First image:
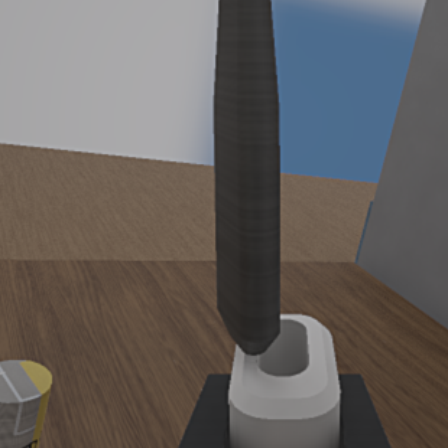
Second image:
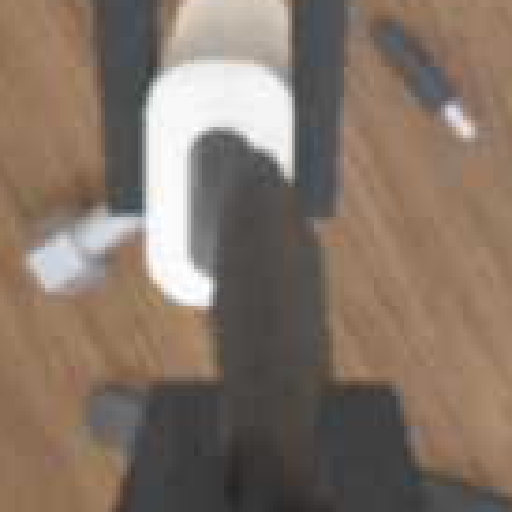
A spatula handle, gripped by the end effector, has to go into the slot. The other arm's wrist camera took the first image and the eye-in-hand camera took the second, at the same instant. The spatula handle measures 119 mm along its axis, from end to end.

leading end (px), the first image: (247, 340)
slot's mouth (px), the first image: (283, 345)
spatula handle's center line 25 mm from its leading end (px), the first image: (245, 197)
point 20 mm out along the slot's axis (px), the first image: (283, 232)
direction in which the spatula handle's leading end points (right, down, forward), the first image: [0.00, 0.99, 0.14]
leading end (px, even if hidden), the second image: (273, 204)
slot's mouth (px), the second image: (221, 204)
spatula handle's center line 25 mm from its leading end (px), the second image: (273, 287)
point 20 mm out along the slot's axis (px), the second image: (213, 266)
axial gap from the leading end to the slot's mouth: 1 mm
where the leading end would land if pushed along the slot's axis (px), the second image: (273, 201)
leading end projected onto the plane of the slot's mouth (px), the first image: (247, 346)

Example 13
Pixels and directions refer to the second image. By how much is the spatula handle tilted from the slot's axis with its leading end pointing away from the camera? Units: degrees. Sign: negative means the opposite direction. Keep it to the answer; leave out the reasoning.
0

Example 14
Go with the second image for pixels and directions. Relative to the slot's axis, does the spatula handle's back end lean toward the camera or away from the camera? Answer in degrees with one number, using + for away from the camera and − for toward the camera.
0

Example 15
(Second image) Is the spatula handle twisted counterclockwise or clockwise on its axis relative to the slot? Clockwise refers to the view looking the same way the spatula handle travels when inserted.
counterclockwise

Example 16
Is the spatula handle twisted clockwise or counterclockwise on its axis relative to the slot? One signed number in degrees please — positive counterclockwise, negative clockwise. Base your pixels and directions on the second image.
27

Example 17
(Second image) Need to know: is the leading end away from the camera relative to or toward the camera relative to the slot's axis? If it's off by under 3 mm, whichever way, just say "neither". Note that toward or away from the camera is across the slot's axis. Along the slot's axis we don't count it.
neither

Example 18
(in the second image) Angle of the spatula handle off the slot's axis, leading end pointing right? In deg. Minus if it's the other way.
0
